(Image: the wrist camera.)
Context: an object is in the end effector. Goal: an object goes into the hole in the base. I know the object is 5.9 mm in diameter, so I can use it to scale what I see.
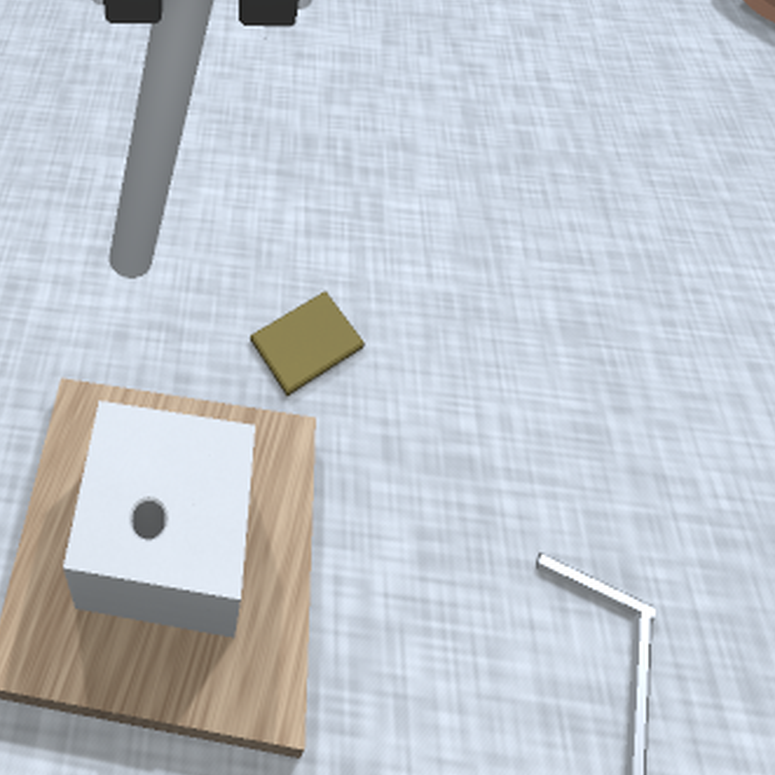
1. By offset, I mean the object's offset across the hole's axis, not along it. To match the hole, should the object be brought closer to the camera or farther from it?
Closer
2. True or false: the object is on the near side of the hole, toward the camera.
False
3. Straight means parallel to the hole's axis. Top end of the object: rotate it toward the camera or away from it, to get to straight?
Toward
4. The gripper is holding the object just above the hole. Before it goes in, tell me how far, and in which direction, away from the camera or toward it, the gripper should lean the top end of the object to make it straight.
3 degrees, toward the camera
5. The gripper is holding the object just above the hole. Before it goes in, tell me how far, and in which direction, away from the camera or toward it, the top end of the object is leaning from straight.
3 degrees, away from the camera
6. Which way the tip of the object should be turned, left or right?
It should be turned to the right.
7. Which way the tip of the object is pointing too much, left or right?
It points too much to the left.
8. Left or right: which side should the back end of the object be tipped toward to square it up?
Left
